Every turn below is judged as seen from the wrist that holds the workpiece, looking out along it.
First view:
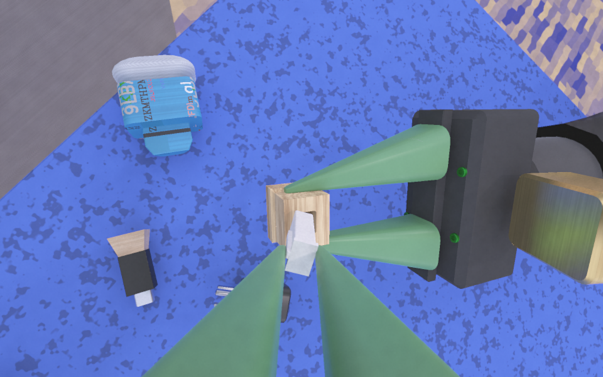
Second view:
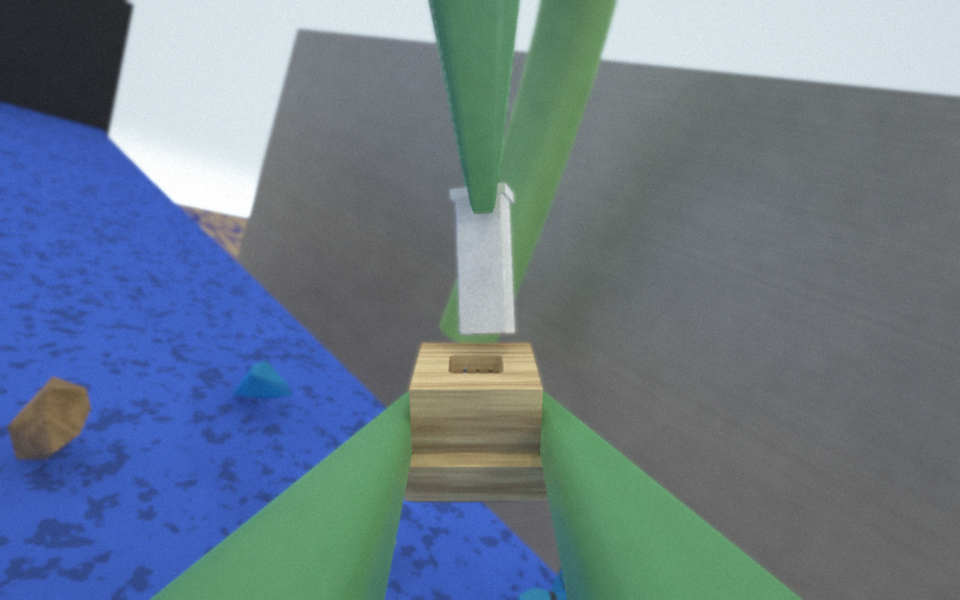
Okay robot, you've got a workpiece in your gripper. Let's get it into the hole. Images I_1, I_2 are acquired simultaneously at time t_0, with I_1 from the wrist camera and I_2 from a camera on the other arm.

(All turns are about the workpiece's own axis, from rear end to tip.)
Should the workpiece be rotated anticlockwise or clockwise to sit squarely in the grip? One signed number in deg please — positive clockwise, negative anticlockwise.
-15.7
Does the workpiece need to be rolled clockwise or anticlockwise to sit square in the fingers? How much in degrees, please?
anticlockwise, 15.7 degrees
